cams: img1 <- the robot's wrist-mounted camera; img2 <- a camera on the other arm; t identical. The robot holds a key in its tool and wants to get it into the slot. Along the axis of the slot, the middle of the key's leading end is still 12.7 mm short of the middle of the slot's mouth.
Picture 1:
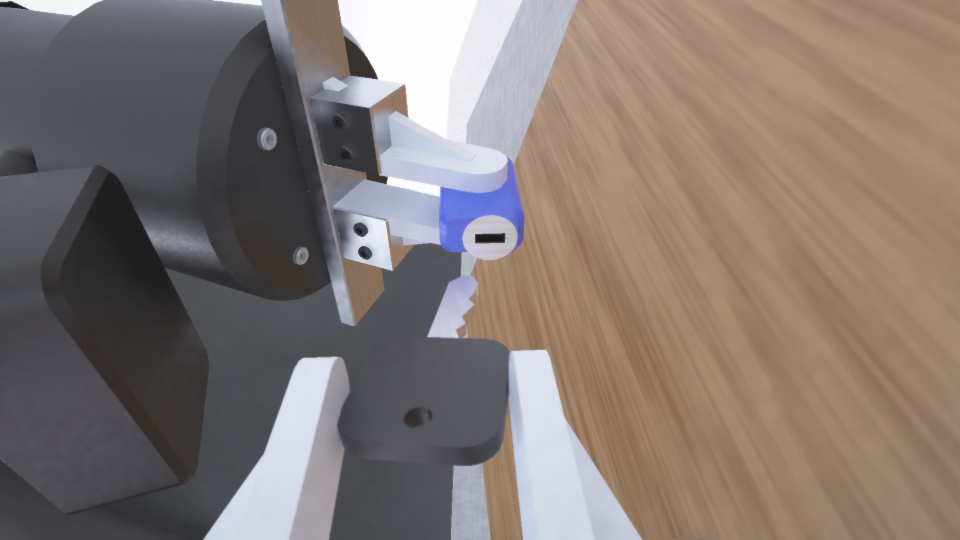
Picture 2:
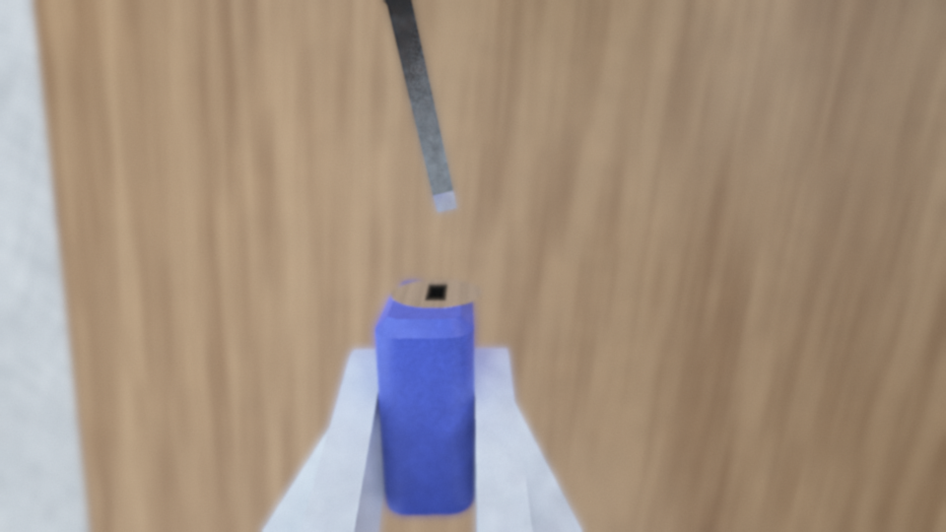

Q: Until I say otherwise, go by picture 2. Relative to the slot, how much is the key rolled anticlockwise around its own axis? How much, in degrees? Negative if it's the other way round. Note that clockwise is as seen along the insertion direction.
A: 4

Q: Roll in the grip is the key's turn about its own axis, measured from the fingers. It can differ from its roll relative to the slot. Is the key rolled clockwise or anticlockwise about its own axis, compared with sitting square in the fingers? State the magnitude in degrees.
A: anticlockwise, 3°

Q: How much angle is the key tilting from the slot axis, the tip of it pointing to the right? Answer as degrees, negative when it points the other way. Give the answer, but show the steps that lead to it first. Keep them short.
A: Tip at (446, 208)
20 mm back along its center line: (405, 29)
If it were straight, that would be at (443, 28)
The difference has a component of 37.0 px to the left
At about 9.35 px/mm, that's 37.0 / 9.35 = 4.0 mm
Its rear end leans asin(4.0 / 20) = 12° that way, so its tip points to the right
Answer: 12

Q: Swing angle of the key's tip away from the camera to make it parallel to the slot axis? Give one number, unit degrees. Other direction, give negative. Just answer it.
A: -10

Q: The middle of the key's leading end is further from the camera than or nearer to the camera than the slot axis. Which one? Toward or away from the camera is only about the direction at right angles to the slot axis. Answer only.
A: nearer

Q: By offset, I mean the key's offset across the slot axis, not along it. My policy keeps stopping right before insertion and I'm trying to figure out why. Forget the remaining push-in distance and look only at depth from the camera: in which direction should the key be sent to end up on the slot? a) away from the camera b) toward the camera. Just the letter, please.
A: a

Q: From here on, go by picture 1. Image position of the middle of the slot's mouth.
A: (490, 238)

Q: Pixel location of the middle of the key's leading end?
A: (467, 280)

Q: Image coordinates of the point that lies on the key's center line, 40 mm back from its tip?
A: (422, 417)

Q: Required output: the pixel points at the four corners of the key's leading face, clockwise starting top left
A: (462, 275), (472, 275), (473, 285), (463, 285)

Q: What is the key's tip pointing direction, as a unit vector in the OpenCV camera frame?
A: [0.14, -0.47, 0.87]

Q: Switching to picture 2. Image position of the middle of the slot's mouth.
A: (436, 292)

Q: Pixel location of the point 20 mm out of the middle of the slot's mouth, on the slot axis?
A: (432, 145)

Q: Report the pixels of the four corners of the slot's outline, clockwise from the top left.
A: (428, 284), (447, 284), (445, 300), (424, 300)

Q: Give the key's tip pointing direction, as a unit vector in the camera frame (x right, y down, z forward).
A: [0.19, 0.88, 0.44]

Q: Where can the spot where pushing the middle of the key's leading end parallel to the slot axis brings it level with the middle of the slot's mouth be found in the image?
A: (448, 305)

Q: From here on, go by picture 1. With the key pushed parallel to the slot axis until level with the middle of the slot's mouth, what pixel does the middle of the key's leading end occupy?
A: (466, 245)
